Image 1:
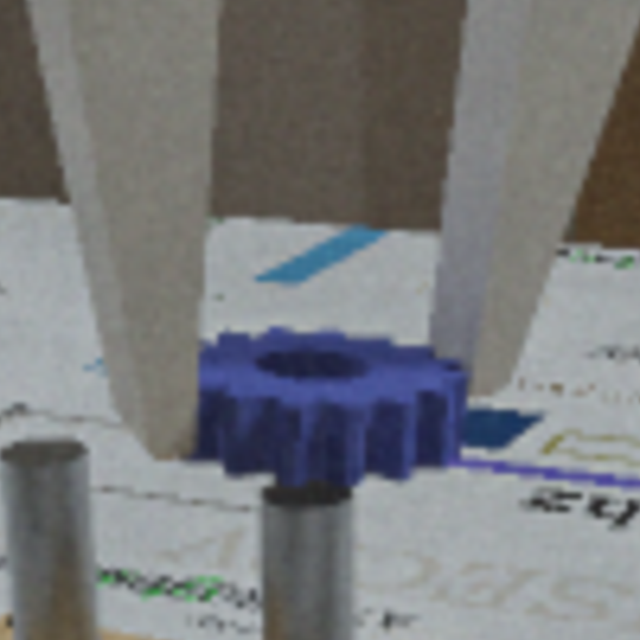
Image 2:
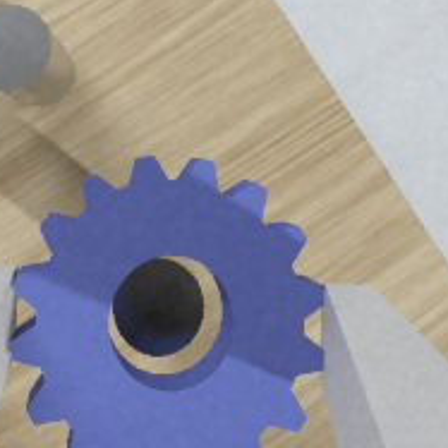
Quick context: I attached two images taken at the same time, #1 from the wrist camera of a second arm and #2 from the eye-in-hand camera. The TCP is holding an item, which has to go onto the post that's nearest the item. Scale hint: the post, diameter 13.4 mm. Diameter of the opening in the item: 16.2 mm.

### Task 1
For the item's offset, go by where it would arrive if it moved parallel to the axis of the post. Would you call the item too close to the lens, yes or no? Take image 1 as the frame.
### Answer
No
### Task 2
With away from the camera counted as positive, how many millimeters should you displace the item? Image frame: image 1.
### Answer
-0.7 mm
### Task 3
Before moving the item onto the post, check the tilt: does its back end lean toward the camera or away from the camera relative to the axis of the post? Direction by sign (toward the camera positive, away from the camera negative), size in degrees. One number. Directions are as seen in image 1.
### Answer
-2
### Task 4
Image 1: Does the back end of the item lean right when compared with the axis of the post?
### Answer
yes
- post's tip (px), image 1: (306, 492)
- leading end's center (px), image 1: (309, 441)
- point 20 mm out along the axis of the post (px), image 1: (304, 346)
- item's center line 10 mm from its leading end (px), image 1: (313, 367)
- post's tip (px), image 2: (158, 306)
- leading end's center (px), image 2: (164, 310)
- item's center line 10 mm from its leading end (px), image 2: (171, 321)
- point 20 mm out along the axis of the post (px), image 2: (159, 328)
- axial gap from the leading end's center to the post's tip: 6.9 mm
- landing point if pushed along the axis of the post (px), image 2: (163, 303)
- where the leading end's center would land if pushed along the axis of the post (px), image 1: (310, 491)
